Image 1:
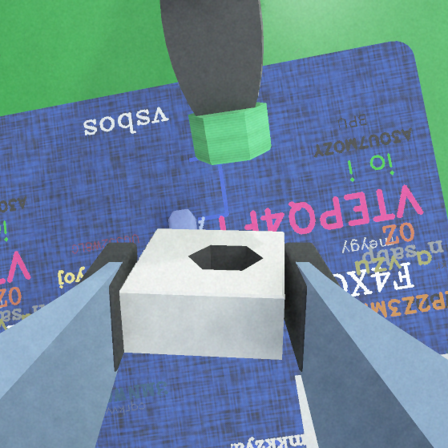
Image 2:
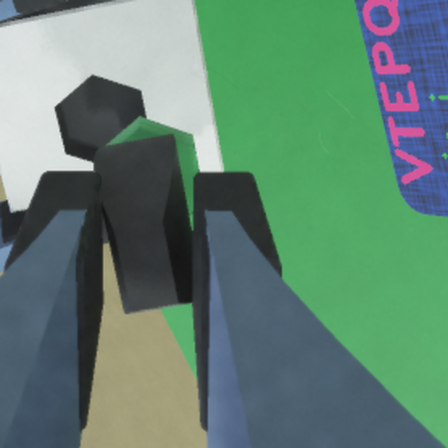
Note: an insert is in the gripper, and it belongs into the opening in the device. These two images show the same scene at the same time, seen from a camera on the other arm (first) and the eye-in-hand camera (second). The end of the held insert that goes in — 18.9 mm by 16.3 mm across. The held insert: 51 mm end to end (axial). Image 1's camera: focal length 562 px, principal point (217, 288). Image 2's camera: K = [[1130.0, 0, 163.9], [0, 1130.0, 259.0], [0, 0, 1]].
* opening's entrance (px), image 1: (225, 257)
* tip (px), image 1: (233, 154)
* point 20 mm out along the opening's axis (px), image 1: (225, 178)
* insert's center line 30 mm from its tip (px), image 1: (213, 21)
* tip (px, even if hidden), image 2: (150, 168)
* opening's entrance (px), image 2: (102, 122)
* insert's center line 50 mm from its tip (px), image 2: (146, 264)
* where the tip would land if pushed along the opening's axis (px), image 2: (144, 121)
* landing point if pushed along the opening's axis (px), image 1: (233, 246)

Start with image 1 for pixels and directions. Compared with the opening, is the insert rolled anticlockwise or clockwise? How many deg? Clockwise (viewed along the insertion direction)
0°

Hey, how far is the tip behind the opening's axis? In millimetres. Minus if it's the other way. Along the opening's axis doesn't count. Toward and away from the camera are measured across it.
7.7

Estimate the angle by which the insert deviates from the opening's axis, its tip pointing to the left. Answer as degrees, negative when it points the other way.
-8

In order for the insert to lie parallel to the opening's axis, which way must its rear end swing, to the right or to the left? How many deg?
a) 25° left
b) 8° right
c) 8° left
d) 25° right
b

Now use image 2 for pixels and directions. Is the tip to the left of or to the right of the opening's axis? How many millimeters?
right, 7.9 mm

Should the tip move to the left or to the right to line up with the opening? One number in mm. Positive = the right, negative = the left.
-7.9
